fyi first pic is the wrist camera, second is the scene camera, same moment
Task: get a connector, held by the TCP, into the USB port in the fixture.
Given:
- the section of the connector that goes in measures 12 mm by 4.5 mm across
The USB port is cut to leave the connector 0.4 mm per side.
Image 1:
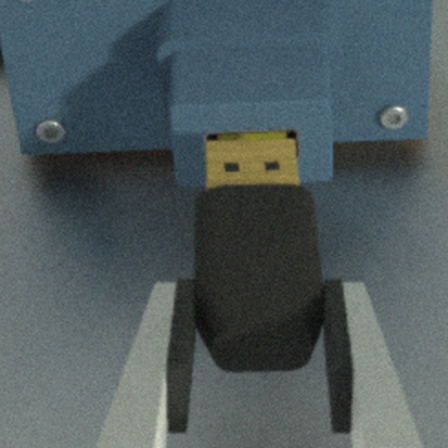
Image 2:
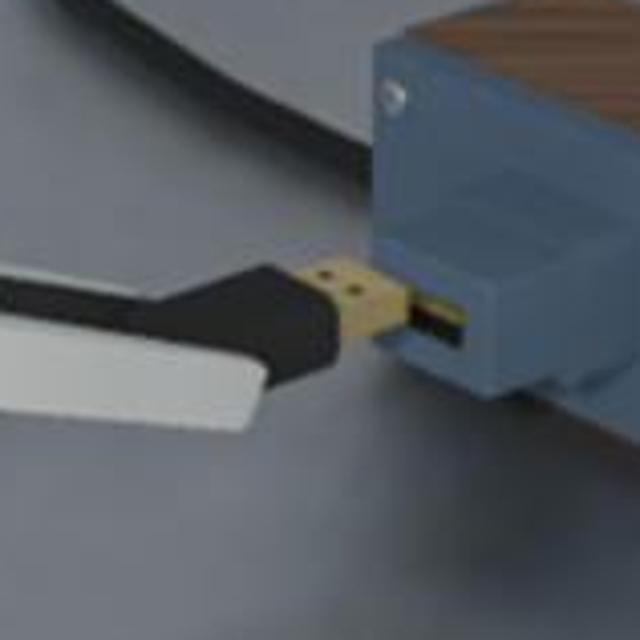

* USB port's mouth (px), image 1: [252, 145]
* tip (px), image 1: [250, 151]
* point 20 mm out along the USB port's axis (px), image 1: [253, 244]
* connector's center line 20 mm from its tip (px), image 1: [256, 254]
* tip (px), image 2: [375, 287]
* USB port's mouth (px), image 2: [428, 316]
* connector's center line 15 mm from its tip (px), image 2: [280, 321]
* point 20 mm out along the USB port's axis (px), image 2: [300, 360]
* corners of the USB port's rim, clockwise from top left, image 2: [394, 280], [463, 312], [463, 352], [394, 319]
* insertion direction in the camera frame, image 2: [0.73, -0.24, 0.63]
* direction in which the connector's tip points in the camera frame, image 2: [0.71, -0.24, 0.66]
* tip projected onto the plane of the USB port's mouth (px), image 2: [428, 269]
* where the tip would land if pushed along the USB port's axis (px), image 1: [249, 112]
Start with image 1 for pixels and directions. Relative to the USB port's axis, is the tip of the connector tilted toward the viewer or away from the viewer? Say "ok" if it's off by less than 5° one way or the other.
ok
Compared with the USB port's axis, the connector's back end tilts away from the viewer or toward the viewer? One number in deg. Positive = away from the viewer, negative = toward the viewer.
-0.7
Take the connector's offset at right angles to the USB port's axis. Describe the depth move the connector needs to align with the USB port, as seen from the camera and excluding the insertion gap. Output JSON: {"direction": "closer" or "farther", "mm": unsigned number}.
{"direction": "farther", "mm": 6.0}
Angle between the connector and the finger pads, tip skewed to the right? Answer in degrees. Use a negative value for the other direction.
-2.5
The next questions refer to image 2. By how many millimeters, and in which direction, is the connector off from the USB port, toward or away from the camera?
3.0 mm toward the camera
